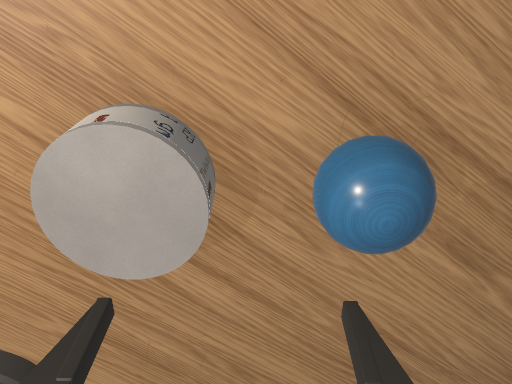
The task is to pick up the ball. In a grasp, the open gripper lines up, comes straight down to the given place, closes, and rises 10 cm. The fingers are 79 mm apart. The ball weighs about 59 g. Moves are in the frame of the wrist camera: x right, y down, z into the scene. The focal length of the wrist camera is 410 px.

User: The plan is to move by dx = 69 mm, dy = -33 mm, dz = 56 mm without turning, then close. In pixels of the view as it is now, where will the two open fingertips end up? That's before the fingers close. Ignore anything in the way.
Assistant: (296, 205) and (460, 207)

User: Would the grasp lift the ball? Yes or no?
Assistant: Yes

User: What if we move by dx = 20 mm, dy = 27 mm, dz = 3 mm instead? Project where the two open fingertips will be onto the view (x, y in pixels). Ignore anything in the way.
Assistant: (172, 380) and (396, 383)

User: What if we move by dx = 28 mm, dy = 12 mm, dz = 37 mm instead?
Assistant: (208, 308) and (389, 311)
